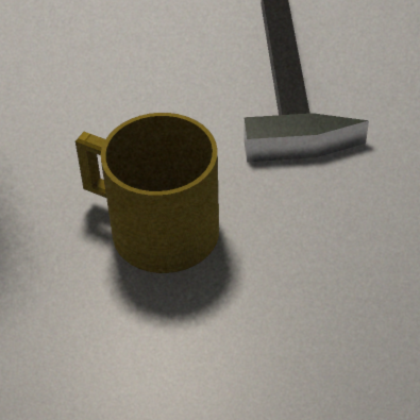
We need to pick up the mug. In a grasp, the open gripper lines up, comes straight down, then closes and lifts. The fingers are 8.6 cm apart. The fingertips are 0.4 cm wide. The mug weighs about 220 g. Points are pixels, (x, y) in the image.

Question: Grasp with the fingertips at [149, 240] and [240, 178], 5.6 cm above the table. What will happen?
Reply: It slips out as the fingers close.
